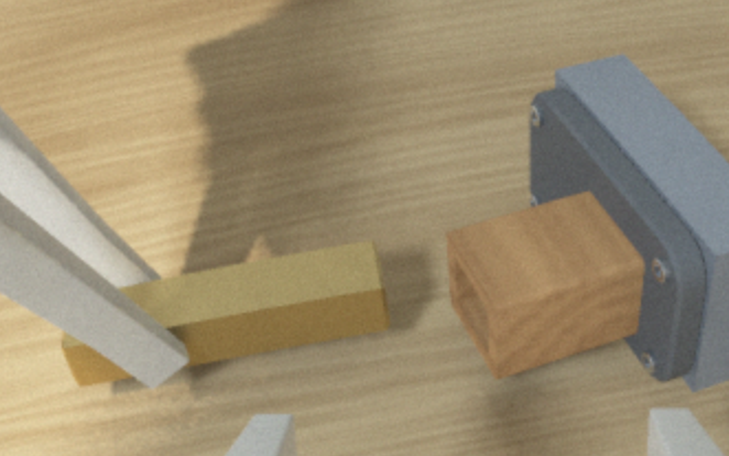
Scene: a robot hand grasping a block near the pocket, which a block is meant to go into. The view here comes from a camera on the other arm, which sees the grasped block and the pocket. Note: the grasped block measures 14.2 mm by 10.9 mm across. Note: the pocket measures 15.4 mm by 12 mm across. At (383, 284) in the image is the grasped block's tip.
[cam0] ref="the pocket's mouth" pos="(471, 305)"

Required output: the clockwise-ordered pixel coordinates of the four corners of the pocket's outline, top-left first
(454, 256), (487, 309), (489, 355), (457, 302)

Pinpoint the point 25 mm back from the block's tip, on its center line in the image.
(255, 307)

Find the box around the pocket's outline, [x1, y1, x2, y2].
[454, 256, 489, 355]

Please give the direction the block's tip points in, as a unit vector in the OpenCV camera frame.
[0.98, -0.17, 0.08]

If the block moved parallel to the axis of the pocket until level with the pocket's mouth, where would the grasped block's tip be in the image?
(442, 265)

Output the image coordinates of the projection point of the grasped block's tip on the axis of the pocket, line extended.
(410, 325)

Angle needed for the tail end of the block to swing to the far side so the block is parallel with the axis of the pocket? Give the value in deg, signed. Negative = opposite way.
-10

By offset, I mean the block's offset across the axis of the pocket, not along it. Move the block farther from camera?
No

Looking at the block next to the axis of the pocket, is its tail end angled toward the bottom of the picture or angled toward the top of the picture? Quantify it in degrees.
8° up

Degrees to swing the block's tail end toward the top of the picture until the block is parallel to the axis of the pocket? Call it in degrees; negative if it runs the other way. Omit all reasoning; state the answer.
-8
